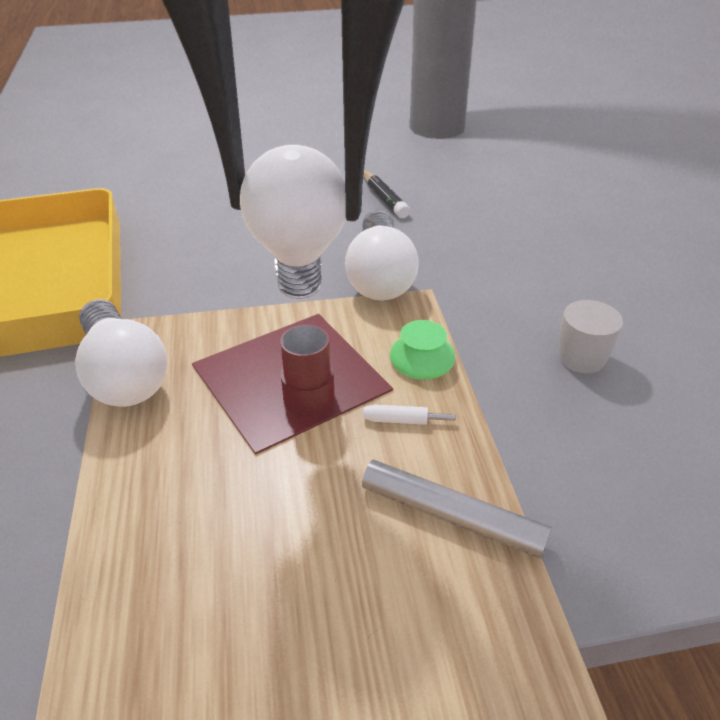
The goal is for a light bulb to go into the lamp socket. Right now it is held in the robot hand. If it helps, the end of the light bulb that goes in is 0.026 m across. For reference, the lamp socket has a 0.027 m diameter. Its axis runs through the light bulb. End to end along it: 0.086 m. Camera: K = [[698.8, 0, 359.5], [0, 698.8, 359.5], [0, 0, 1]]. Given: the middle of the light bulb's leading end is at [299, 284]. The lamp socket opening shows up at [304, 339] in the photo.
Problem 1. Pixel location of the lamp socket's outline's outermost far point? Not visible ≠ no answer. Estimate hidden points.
[303, 325]
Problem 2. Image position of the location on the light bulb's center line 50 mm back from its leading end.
[295, 214]
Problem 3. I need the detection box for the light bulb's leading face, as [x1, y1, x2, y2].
[279, 270, 319, 298]
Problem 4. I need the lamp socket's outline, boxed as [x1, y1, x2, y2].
[282, 325, 326, 354]
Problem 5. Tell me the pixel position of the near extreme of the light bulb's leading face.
[300, 298]
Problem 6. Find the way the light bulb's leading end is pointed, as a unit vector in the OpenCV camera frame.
[-0.02, 0.64, 0.77]
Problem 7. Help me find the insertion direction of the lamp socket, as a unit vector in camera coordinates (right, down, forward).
[0.00, 0.75, 0.66]
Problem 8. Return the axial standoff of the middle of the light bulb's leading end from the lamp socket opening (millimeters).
36.9 mm
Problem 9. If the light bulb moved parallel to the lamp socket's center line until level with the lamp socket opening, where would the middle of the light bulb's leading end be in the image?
[303, 333]
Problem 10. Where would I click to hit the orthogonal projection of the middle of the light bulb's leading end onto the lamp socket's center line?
[301, 289]
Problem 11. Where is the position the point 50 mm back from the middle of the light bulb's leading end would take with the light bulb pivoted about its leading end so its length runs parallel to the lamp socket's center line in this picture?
[293, 206]
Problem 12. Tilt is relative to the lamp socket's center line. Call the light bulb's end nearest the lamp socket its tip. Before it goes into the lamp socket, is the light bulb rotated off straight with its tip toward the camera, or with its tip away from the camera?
It's rotated with its tip away from the camera.
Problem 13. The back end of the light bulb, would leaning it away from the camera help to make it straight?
Yes
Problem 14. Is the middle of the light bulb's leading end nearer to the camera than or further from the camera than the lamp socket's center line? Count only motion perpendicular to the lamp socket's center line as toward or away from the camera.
further
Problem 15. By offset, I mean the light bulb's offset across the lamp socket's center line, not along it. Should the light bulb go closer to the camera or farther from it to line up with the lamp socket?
Closer
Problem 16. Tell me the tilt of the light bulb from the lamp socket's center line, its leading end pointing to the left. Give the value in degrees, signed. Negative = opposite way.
1
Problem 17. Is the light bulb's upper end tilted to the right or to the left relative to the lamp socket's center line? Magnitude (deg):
right, 1°
